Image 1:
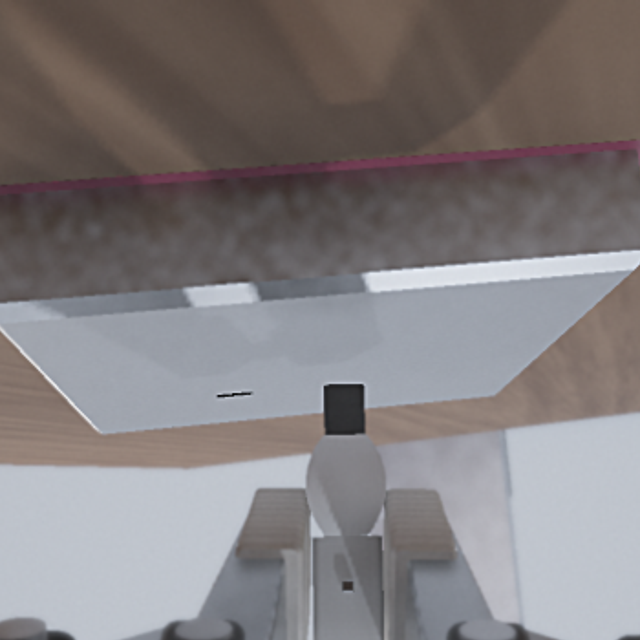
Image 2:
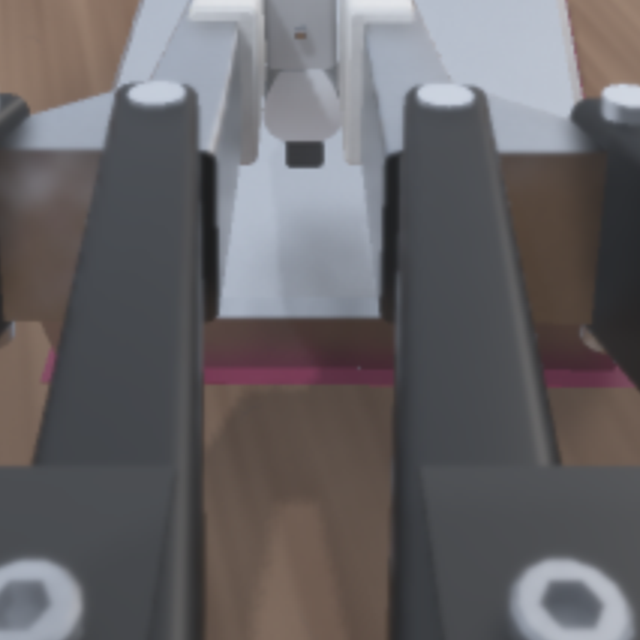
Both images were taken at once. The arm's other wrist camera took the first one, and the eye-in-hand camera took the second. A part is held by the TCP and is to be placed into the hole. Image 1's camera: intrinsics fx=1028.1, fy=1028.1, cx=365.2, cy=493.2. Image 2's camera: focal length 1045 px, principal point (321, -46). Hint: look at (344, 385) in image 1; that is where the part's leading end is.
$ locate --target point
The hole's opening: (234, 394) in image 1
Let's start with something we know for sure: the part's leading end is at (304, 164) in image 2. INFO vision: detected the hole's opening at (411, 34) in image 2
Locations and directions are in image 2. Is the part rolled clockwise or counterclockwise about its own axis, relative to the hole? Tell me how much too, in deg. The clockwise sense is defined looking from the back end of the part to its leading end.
Hard to tell from this view: somewhere between 20° clockwise and 13° counterclockwise. A closer look or another angle would help.
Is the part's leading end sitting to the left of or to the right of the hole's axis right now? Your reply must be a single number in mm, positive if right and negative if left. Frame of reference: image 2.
-18.1
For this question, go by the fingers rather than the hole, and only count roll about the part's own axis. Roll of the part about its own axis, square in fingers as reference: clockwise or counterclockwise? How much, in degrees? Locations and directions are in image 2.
Unclear from this view: probably between 14° clockwise and 19° counterclockwise. A closer look or another angle would help.
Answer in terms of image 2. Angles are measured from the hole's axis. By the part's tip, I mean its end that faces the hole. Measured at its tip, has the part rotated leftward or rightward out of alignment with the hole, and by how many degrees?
Leftward, 5°
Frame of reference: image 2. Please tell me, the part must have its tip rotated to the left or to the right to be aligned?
To the right.
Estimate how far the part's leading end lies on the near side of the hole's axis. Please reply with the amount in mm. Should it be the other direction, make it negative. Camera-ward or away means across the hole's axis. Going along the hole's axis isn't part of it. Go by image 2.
31.8
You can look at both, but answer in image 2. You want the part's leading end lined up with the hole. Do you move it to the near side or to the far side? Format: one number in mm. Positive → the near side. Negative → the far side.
-31.8
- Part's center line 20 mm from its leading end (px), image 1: (347, 541)
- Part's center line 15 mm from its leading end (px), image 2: (302, 85)
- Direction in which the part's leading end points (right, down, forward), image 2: [0.01, 0.80, 0.61]
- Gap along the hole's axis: 7.0 mm
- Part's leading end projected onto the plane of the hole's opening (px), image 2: (310, 197)
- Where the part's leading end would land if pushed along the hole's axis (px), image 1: (337, 331)
